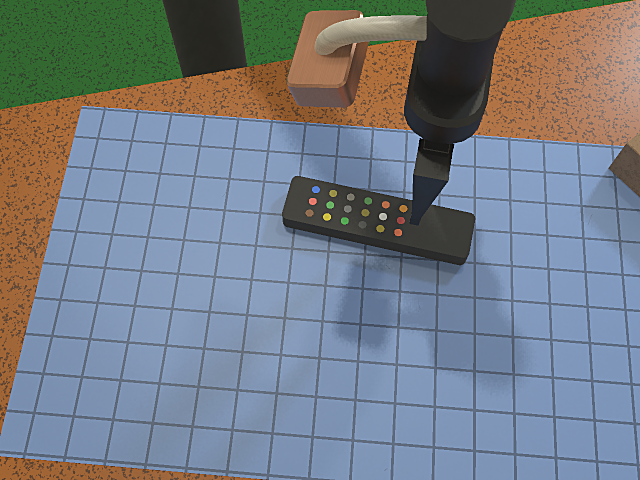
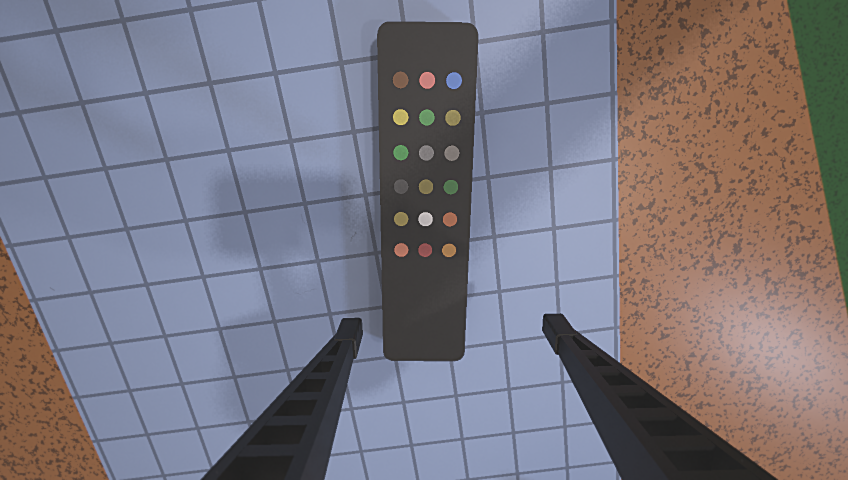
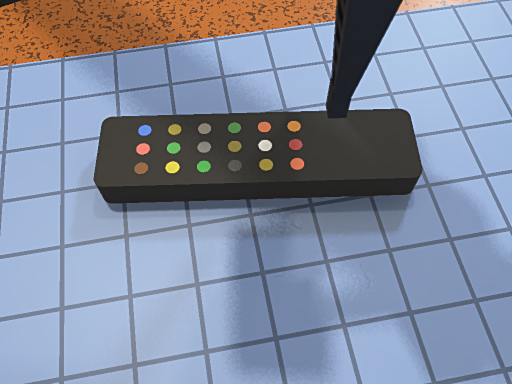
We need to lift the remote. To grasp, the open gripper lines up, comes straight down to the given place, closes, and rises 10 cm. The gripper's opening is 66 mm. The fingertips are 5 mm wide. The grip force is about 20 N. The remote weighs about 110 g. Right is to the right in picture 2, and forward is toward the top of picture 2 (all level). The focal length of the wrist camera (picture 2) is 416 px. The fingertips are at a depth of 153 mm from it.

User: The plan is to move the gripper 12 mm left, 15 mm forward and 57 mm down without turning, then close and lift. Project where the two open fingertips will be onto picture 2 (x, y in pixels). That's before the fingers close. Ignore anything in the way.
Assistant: (352, 242) and (487, 239)

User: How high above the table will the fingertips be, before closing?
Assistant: 22 mm

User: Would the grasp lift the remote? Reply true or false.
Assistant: false

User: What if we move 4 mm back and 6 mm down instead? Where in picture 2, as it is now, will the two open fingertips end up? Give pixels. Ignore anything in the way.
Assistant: (365, 329) and (537, 325)

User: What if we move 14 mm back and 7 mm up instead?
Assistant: (361, 369) and (544, 365)
